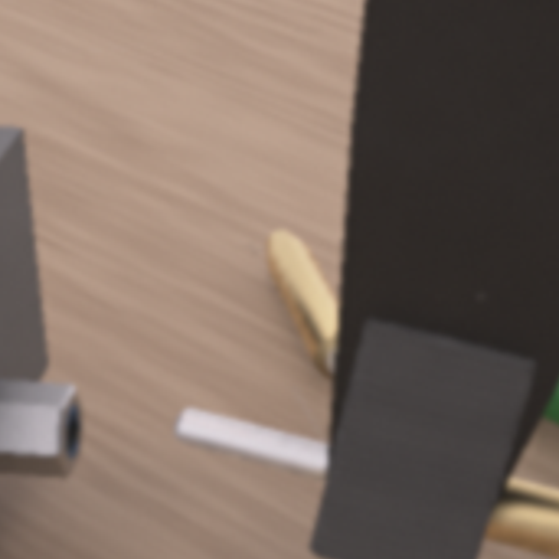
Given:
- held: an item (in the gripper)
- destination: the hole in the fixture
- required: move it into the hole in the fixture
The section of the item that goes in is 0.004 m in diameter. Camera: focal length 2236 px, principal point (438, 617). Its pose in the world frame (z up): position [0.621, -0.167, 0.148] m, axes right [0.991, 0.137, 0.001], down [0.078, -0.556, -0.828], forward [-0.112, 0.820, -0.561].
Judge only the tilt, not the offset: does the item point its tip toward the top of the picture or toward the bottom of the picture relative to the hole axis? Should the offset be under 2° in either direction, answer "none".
up
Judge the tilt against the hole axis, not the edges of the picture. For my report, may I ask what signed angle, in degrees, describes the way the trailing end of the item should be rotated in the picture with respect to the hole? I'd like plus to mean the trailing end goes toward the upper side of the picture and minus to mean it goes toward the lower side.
+11°
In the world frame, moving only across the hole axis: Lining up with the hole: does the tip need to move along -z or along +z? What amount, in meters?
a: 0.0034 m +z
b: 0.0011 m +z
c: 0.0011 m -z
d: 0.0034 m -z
d
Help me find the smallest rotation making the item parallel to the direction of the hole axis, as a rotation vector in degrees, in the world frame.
[0, -8, 7]
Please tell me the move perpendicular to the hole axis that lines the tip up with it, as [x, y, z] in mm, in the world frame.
[0.0, 2.6, -3.4]
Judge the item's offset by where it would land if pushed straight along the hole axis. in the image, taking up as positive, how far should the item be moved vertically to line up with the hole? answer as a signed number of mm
-1.6 mm
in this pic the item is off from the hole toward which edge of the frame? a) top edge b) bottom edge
a
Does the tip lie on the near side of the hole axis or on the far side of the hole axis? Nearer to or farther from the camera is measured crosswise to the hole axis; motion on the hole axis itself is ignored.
near side
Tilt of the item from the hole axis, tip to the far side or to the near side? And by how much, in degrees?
2° to the far side
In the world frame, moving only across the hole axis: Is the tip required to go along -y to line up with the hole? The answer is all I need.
no
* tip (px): (179, 424)
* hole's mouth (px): (72, 431)
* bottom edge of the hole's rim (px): (71, 451)
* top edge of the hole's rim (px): (73, 412)
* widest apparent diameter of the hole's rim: 38 px
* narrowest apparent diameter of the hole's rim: 11 px
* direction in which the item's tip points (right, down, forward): [-0.96, -0.26, 0.14]
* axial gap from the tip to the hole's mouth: 0.0130 m
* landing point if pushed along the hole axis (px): (63, 416)
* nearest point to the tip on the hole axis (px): (186, 439)
